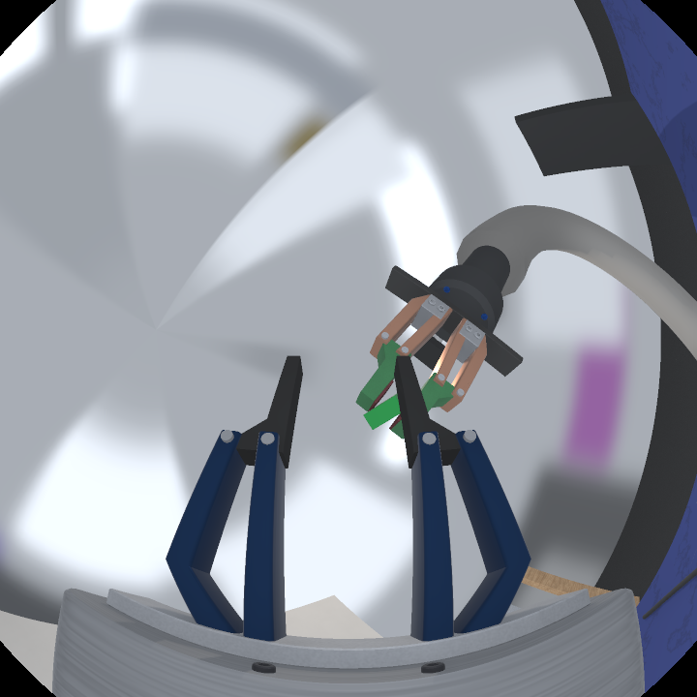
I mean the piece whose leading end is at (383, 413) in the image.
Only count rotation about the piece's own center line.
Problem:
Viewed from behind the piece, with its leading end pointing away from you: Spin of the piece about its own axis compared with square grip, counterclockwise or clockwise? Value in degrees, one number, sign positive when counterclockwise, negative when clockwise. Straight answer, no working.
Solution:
20
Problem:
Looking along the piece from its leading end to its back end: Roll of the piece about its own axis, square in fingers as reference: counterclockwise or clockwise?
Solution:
Clockwise
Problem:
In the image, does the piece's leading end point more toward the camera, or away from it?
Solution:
Toward
